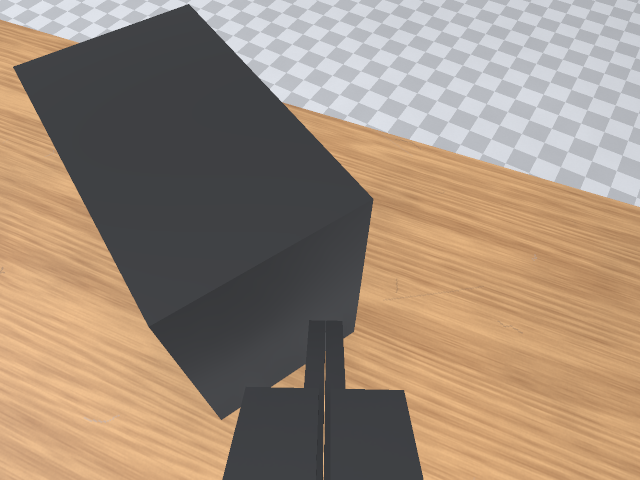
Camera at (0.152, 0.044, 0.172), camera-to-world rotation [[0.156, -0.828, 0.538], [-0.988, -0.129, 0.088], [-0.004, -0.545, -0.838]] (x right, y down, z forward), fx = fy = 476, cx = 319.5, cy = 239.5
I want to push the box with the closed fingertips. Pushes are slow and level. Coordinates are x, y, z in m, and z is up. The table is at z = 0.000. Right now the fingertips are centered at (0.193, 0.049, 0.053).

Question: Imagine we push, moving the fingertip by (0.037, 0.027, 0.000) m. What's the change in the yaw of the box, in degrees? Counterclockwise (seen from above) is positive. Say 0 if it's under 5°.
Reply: 9

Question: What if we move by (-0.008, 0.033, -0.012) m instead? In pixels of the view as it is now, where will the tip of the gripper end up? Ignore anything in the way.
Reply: (200, 382)

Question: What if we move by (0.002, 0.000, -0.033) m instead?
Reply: (325, 385)

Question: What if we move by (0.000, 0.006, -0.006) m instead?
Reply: (303, 362)

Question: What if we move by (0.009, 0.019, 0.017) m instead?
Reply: (253, 287)

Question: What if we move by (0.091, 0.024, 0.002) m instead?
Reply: (298, 103)

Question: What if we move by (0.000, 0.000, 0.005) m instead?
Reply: (325, 351)

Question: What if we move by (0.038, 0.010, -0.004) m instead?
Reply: (311, 239)

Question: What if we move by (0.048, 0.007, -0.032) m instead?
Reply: (325, 258)
